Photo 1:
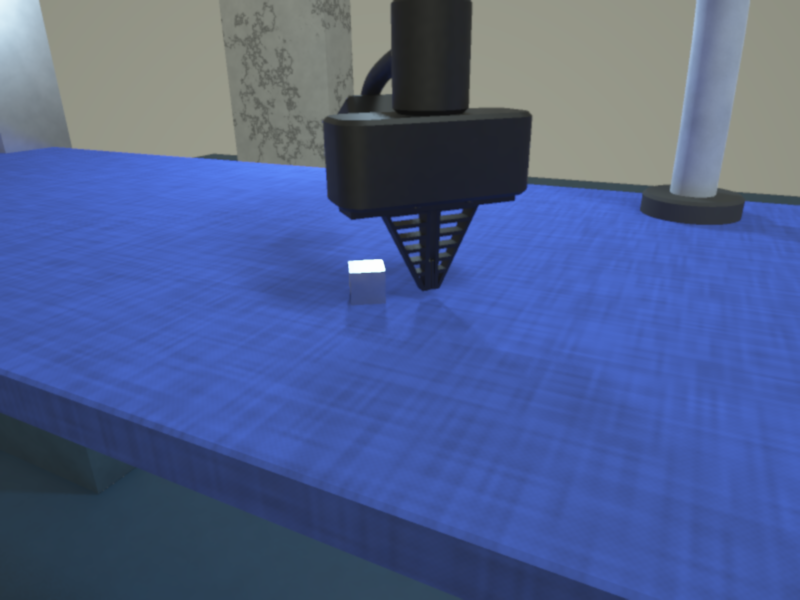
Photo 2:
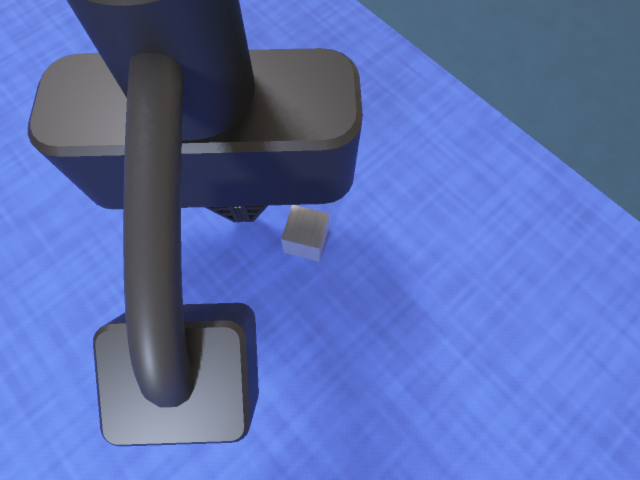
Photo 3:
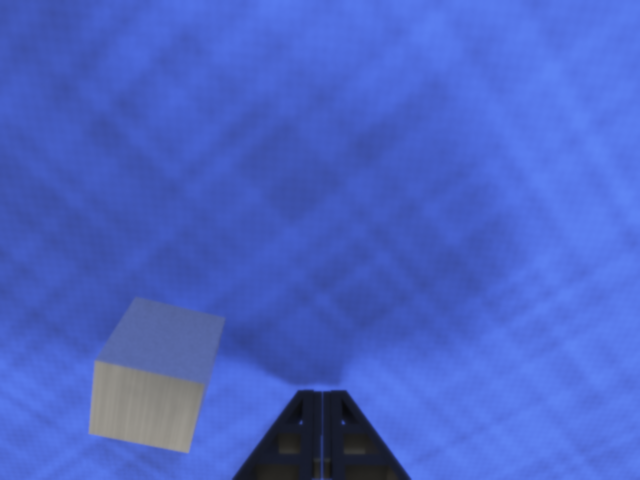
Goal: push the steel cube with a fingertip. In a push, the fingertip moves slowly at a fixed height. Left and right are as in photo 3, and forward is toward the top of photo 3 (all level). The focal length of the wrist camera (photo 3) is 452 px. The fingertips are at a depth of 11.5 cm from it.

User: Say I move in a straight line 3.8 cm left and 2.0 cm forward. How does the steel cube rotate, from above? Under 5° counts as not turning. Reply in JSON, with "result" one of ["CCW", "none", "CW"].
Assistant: {"result": "CCW"}

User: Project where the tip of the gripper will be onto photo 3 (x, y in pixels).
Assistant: (161, 337)

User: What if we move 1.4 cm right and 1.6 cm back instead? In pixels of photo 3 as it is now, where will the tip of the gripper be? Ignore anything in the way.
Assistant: (375, 442)

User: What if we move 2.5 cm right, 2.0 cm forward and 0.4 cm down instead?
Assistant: (423, 327)
